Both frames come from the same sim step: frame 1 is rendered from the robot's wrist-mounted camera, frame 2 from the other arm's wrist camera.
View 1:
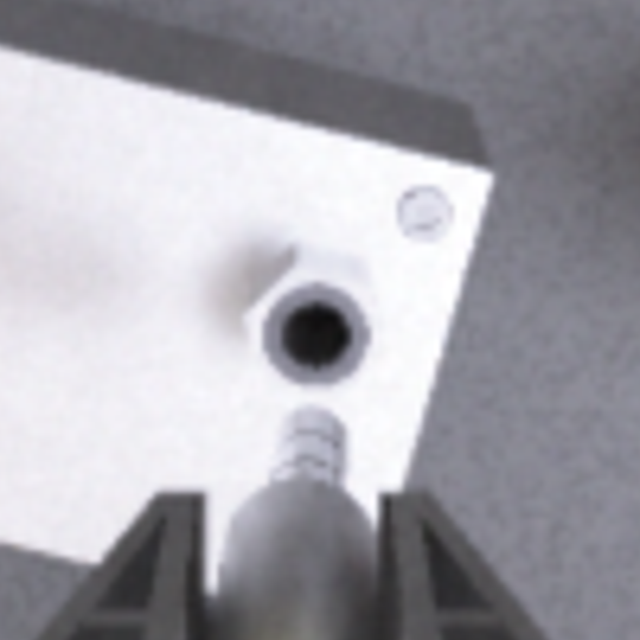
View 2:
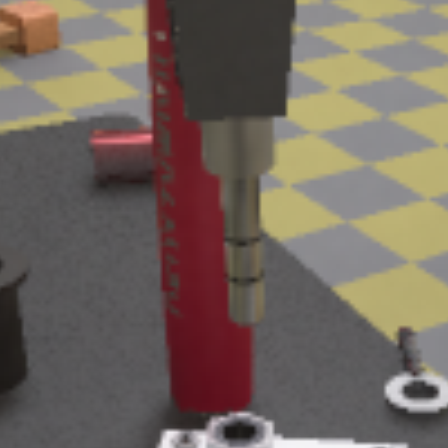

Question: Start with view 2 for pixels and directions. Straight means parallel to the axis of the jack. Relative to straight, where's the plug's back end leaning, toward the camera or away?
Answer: It's leaning toward the camera.
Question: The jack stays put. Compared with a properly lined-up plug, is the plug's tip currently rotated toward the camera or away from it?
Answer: The tip is rotated 2° away from the camera.
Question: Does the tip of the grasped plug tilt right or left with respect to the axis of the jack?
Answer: right
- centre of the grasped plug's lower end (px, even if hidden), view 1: [312, 436]
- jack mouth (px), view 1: [316, 335]
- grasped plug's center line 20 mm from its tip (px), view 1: [305, 509]
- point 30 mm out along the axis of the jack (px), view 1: [319, 437]
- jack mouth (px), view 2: [239, 432]
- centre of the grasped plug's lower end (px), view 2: [247, 319]
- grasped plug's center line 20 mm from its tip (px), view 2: [242, 217]
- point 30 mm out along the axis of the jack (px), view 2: [236, 292]
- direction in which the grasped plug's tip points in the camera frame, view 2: [0.00, 0.78, 0.63]
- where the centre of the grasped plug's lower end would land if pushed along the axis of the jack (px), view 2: [249, 432]
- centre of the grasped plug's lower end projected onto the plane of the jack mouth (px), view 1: [310, 353]
